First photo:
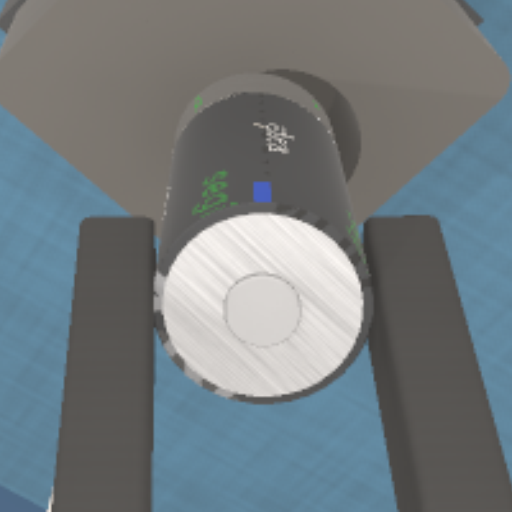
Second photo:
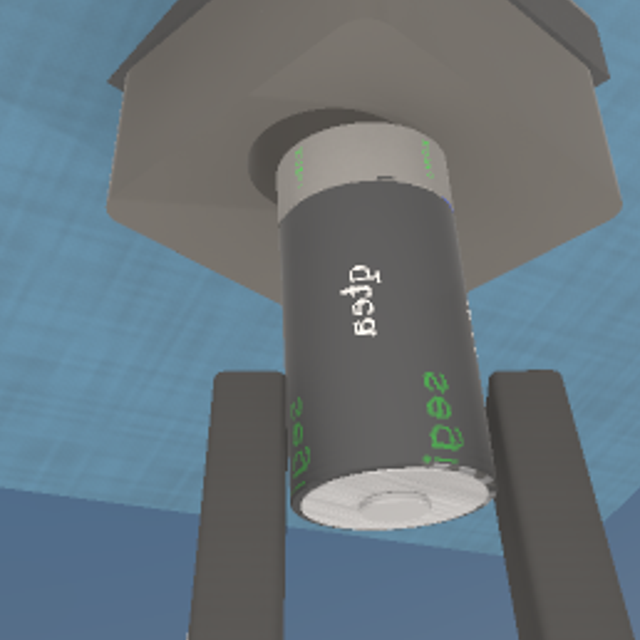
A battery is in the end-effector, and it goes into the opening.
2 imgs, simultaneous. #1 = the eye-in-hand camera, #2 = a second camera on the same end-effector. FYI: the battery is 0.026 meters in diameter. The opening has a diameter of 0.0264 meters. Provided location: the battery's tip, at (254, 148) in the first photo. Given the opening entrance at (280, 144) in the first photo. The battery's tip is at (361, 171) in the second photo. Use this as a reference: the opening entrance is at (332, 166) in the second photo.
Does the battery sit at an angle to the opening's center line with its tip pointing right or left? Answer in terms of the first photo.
Right
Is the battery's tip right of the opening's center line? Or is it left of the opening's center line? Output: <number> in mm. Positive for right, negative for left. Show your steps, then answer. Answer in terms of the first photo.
Tip at (254, 148), opening at (280, 144)
Gap along the axis ≈ 1.2 mm
Pushed straight in, it lands at (253, 145)
Its miss has a component of 26.3 px left
Scale that way ≈ 6.15 px/mm
Offset = 26.3 / 6.15 = 4.3 mm
Answer: -4.3
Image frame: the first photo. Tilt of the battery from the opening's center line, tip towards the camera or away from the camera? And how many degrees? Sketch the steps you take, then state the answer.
If it were straight, the battery would be seen about 26° from end-on
It's seen about 21° from end-on
Its back end leans 26 - 21 = 5° towards the camera, so its tip points away from the camera
Answer: Away, 5°
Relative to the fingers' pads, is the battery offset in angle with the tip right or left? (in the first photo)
Right
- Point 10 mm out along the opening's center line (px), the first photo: (286, 173)
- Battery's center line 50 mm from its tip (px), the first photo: (262, 307)
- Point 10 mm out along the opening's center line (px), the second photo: (333, 218)
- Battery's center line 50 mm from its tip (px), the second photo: (394, 501)
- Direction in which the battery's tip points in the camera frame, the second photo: [-0.05, -0.80, 0.59]
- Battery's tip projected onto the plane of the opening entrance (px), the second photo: (360, 165)
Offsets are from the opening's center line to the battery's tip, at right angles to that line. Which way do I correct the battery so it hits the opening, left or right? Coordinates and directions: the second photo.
left
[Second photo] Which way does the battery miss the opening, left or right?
right
